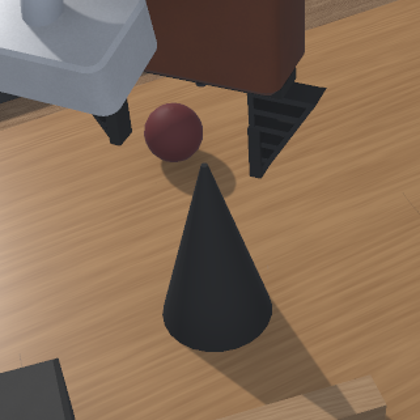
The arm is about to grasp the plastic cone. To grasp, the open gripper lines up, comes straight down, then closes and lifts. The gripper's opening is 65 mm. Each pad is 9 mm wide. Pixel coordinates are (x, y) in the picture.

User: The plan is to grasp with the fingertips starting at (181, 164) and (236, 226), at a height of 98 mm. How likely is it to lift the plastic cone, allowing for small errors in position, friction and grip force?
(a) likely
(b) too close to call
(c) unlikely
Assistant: a
